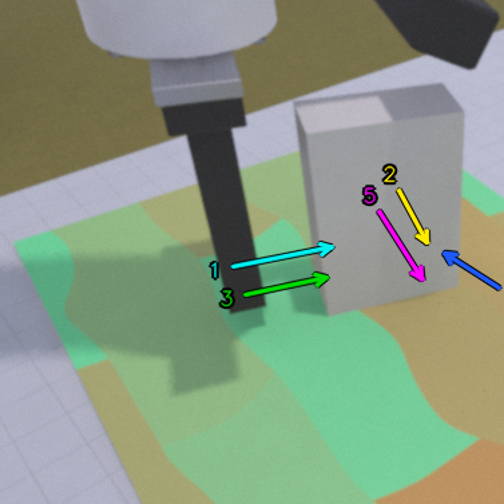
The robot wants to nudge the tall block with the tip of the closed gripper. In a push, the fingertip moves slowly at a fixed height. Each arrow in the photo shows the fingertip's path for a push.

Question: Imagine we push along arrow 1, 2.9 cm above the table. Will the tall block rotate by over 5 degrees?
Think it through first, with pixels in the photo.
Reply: The push goes from [233, 266] to [331, 247].
In the photo, it goes mostly right.
The center of mass is at [383, 203]. Projected to the push's height, it's at [385, 236].
The push's line passes through the center of mass.
Pushing right, through the center of mass, slides it with almost no turn.
Answer: No
